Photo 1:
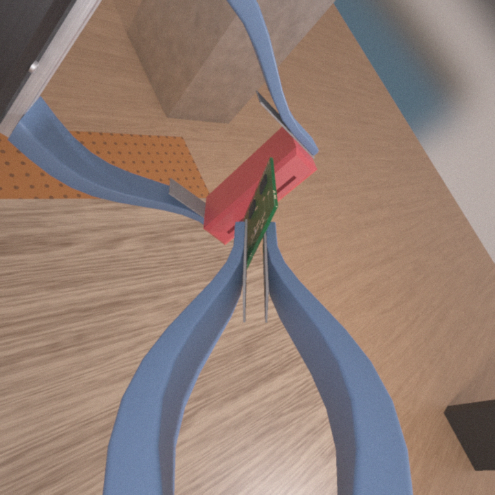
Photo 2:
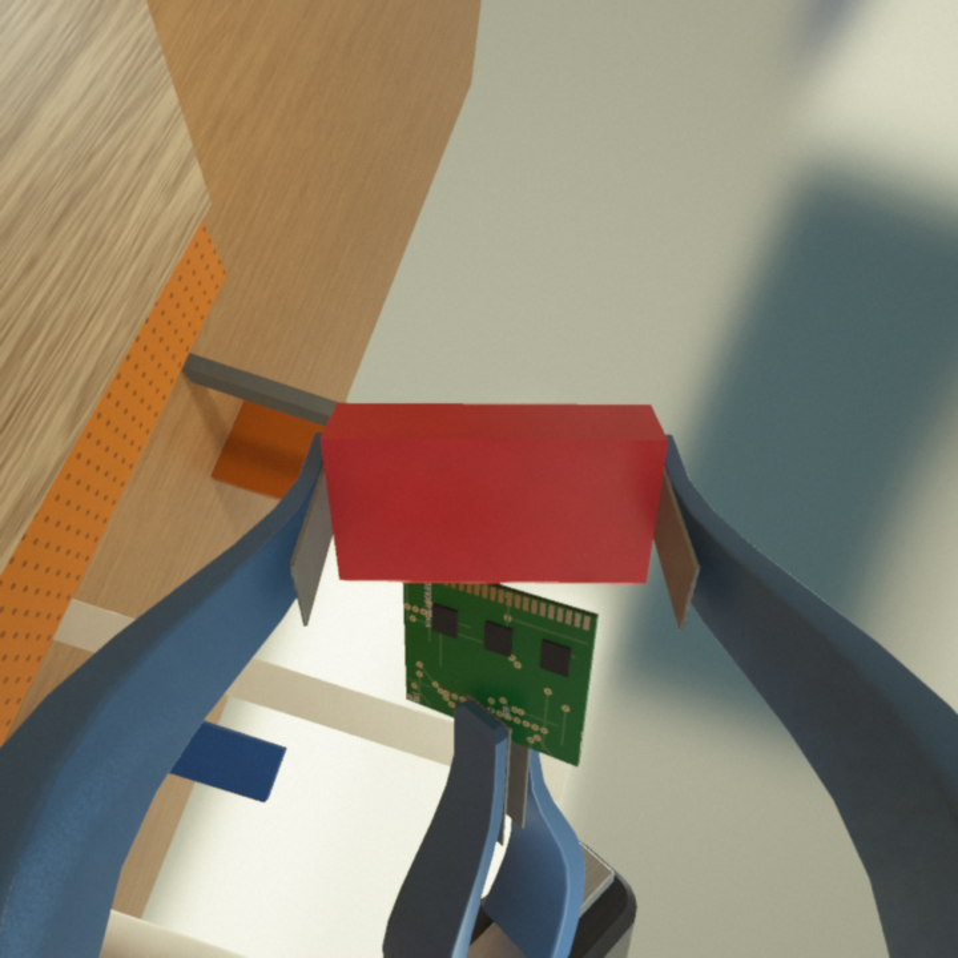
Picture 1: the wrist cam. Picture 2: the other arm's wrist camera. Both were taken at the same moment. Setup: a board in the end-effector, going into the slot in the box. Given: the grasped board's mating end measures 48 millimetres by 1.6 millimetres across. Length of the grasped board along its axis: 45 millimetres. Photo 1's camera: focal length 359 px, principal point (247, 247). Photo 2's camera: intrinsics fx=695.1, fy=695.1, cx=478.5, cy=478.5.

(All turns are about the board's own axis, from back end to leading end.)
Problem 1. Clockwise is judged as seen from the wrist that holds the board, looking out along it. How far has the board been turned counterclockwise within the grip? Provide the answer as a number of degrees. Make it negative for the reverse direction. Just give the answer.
-21

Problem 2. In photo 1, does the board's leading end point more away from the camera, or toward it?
Away

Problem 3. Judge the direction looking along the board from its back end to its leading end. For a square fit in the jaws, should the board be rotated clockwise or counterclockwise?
Counterclockwise

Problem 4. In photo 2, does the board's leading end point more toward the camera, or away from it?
Toward

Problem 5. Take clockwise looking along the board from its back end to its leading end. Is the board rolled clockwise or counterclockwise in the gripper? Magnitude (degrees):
Clockwise, 21 deg
